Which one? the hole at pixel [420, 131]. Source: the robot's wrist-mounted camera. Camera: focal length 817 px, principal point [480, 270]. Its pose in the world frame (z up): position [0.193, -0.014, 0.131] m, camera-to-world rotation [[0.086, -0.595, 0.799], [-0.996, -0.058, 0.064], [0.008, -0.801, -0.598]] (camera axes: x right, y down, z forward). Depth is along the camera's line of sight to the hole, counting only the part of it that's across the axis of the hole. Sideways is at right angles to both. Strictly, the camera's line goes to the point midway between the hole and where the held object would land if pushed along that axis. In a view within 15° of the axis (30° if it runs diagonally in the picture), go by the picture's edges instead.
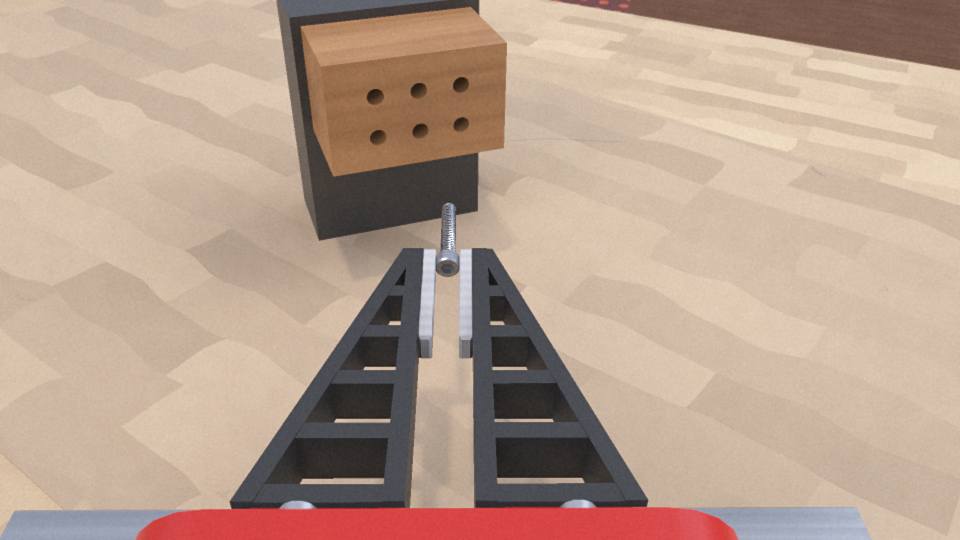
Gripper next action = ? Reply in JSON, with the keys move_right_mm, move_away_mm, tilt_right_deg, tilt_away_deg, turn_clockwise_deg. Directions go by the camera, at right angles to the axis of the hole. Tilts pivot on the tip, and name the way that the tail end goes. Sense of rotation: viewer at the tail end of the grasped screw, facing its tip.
{"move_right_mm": 3.7, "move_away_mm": -1.2, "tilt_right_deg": 17, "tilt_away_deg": 9, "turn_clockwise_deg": 0}

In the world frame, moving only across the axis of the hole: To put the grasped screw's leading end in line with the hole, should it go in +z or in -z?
+z

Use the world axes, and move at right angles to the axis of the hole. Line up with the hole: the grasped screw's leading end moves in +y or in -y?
-y

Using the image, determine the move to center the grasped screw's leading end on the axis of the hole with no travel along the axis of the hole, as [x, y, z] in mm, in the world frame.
[1.2, -2.6, 2.7]

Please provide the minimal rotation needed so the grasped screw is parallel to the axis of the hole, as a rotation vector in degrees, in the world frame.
[0, 0, 19]
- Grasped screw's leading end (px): [449, 208]
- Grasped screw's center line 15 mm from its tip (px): [447, 250]
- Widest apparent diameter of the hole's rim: 17 px
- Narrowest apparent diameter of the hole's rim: 15 px
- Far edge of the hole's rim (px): [424, 137]
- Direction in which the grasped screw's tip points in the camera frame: [-0.02, -0.60, 0.80]
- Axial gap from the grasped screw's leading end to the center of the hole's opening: 30 mm
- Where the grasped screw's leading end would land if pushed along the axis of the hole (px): [409, 143]
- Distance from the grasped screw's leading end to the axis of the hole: 4 mm
